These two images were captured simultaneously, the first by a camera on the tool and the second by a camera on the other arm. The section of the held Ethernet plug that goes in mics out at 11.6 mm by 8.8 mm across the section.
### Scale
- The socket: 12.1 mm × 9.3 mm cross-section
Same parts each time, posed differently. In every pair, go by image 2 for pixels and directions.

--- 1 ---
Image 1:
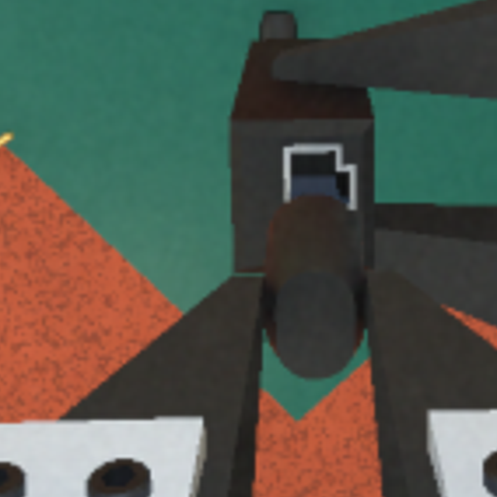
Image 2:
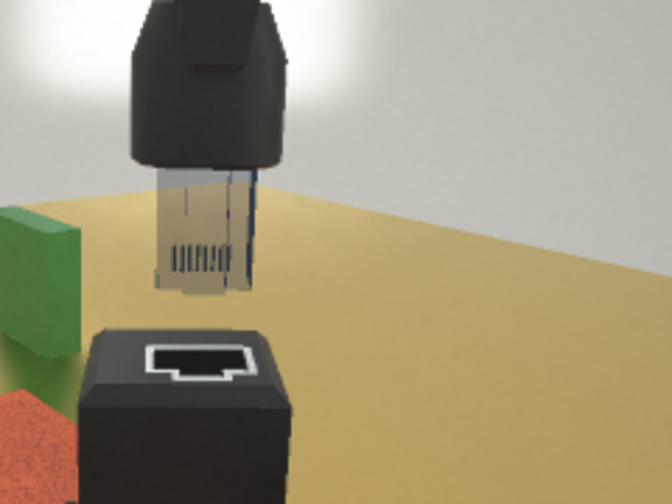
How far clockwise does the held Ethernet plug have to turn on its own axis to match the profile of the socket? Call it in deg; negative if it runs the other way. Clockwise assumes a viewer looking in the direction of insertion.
0
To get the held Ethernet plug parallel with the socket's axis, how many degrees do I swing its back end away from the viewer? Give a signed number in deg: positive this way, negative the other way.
0
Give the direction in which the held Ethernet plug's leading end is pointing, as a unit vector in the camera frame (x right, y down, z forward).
[-0.02, 0.95, 0.31]

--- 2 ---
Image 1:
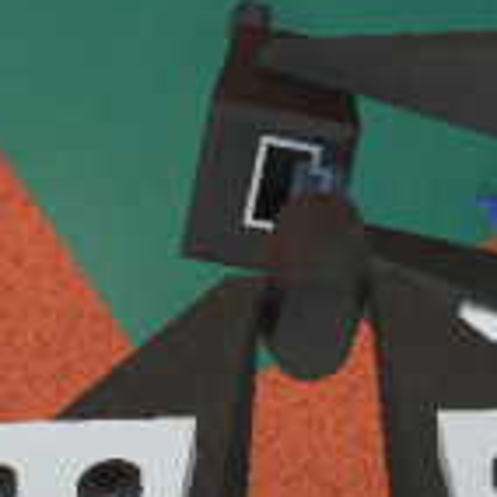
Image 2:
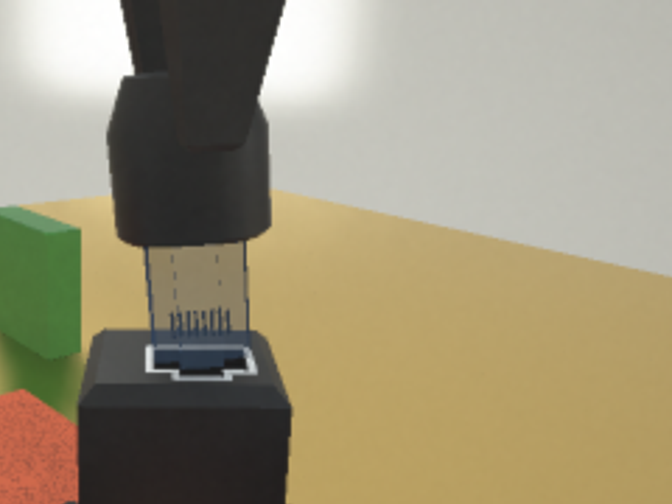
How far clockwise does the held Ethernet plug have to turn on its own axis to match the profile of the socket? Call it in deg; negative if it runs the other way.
-2
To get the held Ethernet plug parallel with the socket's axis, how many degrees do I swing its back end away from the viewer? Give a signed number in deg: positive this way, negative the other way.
2
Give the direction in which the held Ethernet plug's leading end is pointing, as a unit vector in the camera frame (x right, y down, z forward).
[0.07, 0.94, 0.34]

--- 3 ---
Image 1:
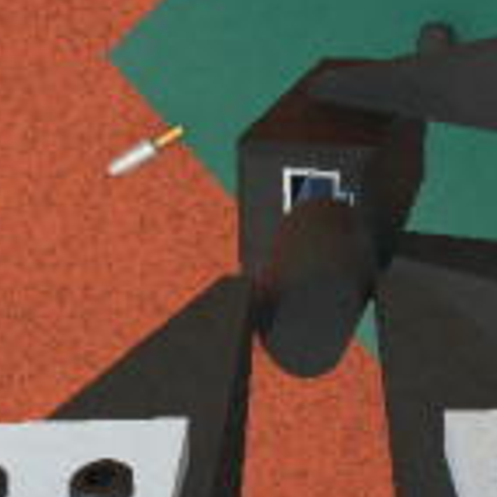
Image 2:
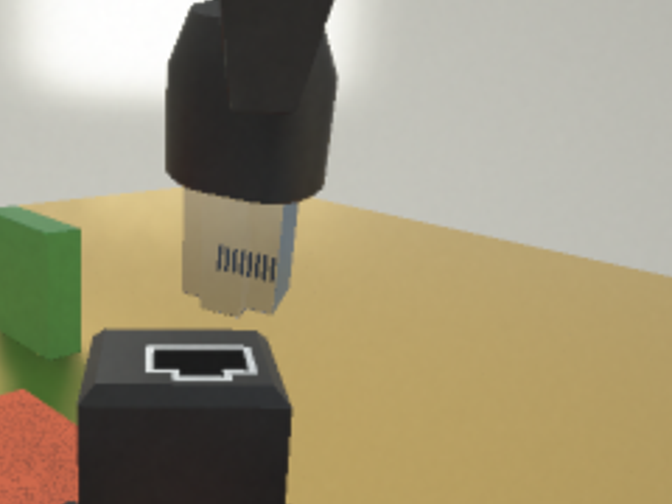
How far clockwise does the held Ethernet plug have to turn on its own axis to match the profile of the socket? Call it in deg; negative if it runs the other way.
-25
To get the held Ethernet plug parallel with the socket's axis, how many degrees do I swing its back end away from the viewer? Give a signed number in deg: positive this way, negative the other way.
14
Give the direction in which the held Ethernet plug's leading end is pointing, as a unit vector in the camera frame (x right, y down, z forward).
[-0.02, 0.85, 0.53]

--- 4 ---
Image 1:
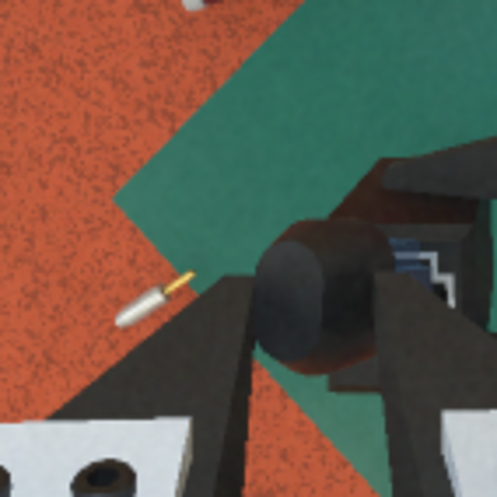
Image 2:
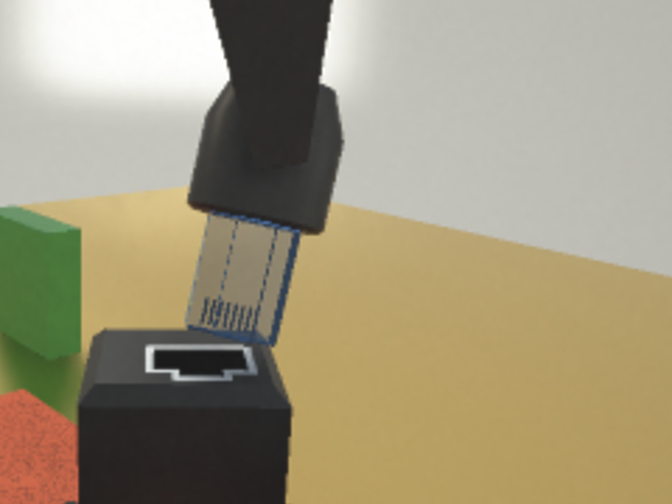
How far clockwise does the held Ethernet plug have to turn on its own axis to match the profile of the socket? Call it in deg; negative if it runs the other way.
-2
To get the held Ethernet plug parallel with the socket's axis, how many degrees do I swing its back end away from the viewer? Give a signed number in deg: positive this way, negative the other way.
-16
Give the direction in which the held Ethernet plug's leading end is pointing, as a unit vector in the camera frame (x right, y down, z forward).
[-0.21, 0.98, 0.05]

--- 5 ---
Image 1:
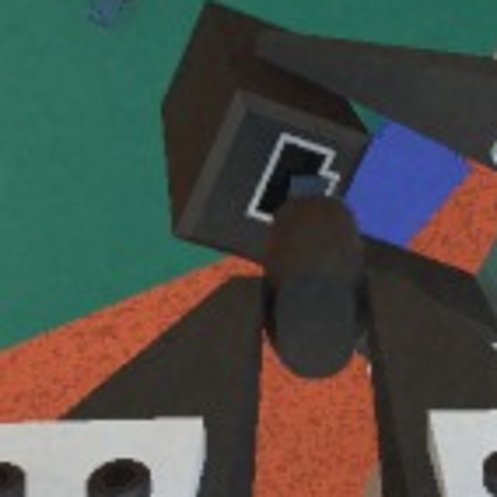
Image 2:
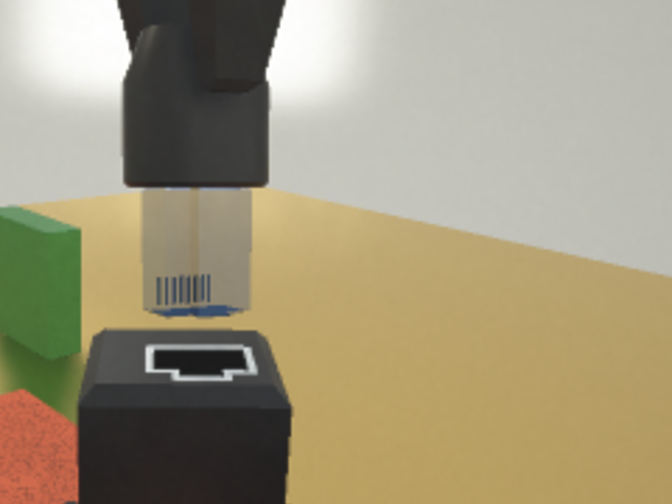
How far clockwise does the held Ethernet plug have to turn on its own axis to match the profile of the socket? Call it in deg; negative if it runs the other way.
24
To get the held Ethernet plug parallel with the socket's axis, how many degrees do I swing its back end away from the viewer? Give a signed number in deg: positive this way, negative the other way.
-11
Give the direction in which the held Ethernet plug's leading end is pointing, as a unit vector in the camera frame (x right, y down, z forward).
[0.00, 0.99, 0.13]
